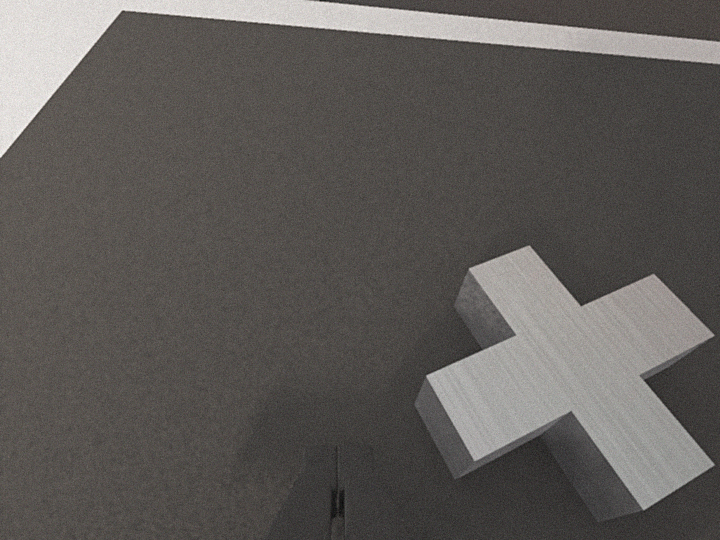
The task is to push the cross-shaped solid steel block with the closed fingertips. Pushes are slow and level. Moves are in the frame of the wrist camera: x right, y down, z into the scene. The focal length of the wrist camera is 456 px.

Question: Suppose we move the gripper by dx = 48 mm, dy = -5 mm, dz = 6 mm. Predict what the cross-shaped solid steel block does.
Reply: It slides, and turns counterclockwise by about 10° (seen from above).
